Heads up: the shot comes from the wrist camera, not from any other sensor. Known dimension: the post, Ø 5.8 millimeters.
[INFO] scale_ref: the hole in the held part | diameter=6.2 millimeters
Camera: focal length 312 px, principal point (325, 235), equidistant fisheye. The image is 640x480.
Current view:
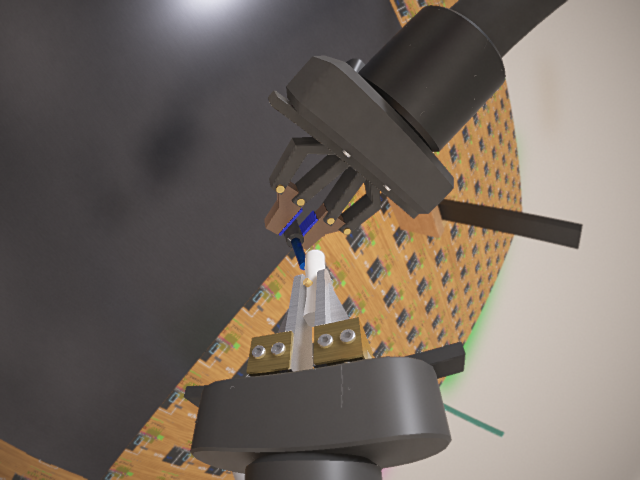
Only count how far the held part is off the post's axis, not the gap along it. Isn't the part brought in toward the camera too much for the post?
Yes
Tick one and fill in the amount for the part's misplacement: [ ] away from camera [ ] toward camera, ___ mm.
Toward camera, 4.8 mm
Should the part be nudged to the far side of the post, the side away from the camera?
Yes
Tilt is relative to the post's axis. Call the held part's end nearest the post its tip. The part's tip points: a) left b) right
b
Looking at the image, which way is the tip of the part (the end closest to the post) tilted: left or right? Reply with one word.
right
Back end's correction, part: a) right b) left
a
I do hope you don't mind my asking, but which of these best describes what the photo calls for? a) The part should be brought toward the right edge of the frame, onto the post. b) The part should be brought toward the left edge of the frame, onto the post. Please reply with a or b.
b
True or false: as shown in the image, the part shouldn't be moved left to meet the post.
False
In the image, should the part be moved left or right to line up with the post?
Left
